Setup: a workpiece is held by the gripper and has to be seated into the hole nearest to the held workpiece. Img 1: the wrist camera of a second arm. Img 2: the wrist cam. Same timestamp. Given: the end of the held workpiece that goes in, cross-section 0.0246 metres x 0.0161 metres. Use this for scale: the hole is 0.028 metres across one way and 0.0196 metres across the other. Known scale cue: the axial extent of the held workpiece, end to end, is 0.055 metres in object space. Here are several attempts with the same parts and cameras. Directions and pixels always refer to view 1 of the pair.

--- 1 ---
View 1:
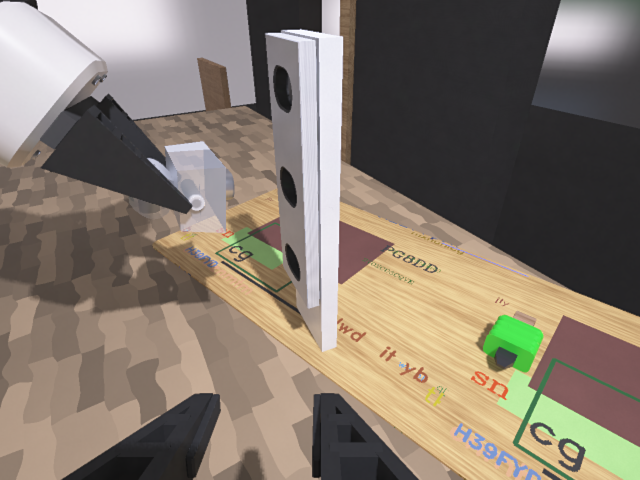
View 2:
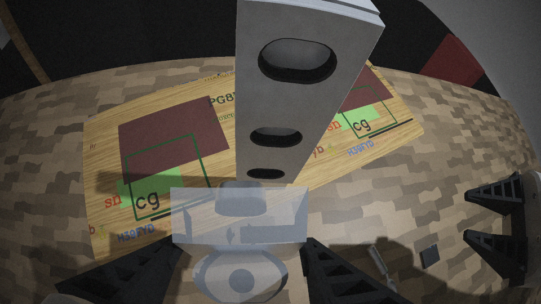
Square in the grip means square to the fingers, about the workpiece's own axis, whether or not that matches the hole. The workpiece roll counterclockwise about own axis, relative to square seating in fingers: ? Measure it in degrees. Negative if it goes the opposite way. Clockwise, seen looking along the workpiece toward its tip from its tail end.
-4
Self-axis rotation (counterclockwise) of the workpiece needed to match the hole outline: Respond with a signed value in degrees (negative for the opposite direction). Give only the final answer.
-4
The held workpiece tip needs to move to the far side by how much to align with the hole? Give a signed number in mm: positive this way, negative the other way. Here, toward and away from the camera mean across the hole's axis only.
-16.4
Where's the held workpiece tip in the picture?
(229, 183)
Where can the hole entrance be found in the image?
(288, 187)
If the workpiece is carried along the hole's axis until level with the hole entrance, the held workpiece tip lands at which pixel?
(278, 175)

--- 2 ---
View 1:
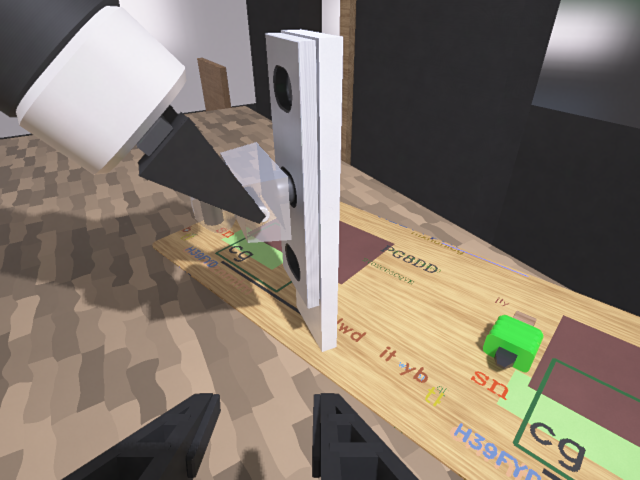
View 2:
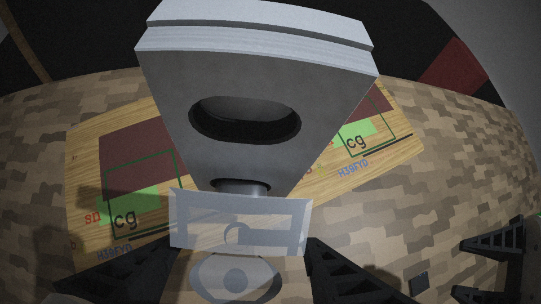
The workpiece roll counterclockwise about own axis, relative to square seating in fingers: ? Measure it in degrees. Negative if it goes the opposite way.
-8
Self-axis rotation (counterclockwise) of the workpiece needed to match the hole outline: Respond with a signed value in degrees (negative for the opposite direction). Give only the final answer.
0
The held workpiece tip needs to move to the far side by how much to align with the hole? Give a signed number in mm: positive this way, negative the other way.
1.1
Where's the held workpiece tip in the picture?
(287, 185)
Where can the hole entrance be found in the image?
(288, 187)
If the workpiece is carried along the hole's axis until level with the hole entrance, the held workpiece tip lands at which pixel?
(288, 185)

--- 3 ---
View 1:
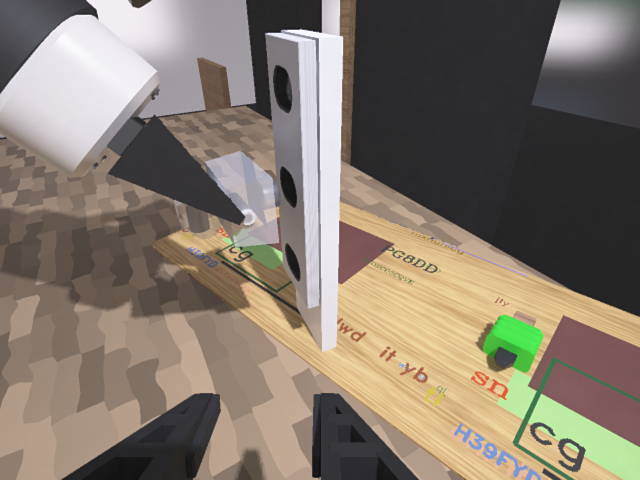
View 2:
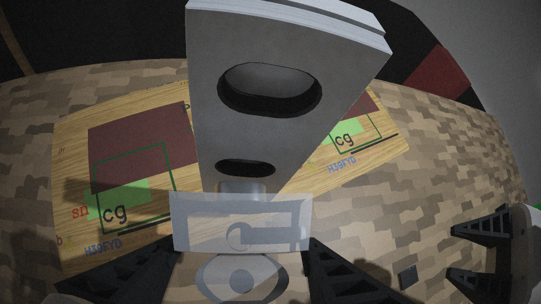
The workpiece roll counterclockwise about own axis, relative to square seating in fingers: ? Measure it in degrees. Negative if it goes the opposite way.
-9
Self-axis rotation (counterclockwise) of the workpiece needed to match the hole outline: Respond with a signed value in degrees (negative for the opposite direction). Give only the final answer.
-4
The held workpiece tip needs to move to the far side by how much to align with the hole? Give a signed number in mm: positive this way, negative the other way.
-2.4
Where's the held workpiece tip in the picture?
(273, 190)
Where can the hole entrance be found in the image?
(288, 187)
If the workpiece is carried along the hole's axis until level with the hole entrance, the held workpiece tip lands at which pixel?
(287, 188)

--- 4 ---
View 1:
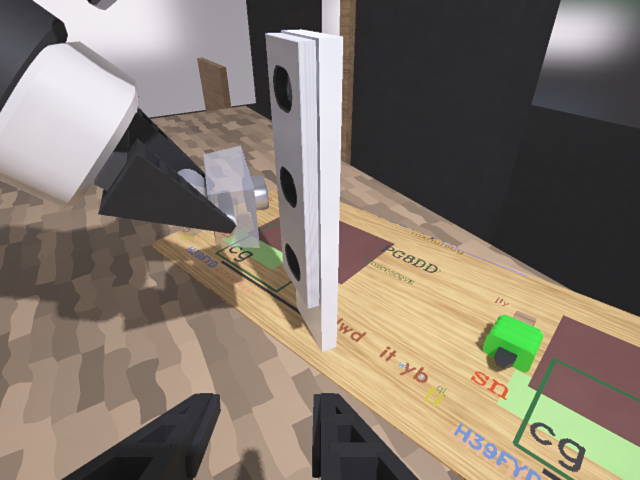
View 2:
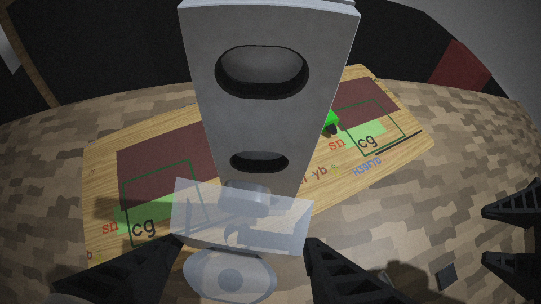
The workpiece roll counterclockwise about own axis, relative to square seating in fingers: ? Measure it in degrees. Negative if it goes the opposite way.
-7
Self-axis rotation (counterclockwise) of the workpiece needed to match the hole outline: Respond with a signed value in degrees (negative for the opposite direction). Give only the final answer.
4
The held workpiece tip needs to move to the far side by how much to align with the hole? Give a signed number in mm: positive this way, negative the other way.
-6.7
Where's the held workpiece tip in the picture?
(265, 192)
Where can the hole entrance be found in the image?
(288, 187)
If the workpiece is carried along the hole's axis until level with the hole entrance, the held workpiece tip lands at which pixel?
(285, 188)

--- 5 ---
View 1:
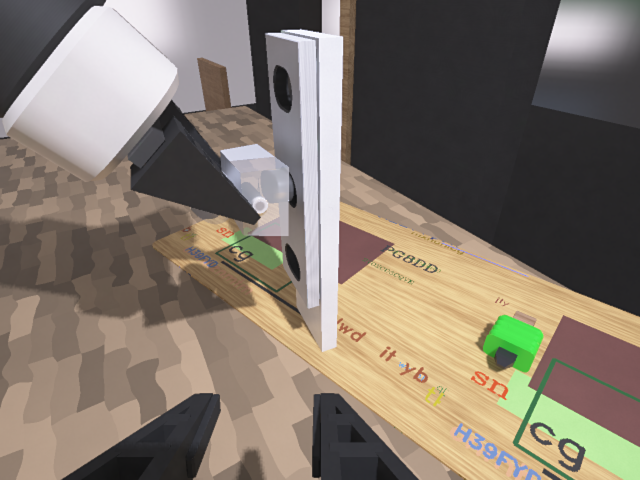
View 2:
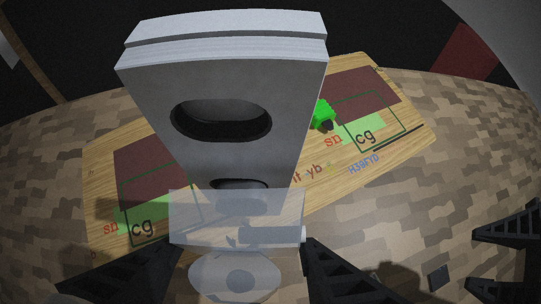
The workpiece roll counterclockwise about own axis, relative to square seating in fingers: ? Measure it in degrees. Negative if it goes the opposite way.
4
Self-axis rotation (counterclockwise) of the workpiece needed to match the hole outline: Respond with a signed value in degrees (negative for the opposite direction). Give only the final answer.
-6
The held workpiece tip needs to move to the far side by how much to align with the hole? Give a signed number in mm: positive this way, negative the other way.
2.9
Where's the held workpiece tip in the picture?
(286, 185)
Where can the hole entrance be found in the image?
(288, 187)
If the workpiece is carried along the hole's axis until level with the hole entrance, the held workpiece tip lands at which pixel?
(289, 184)

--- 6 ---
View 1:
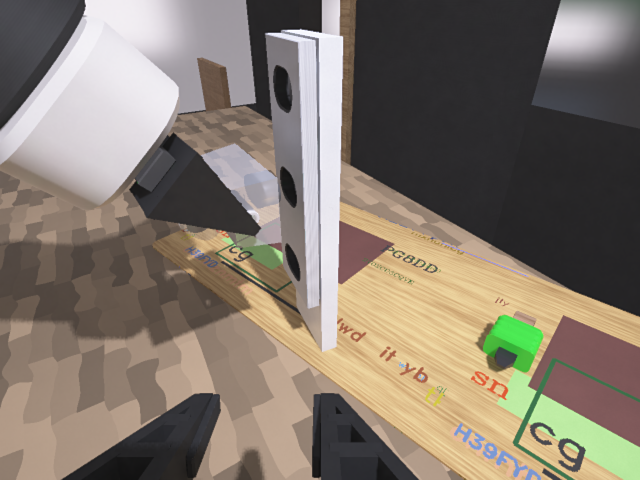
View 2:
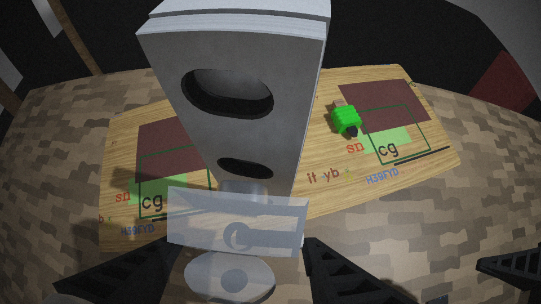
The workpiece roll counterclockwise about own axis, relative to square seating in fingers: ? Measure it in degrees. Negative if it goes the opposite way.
0
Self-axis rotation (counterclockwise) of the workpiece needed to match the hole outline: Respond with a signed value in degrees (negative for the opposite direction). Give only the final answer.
1
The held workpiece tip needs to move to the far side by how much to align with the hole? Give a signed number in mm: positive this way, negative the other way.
3.1
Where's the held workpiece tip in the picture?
(272, 186)
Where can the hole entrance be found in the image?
(288, 187)
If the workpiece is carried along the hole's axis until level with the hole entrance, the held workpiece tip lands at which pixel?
(288, 183)
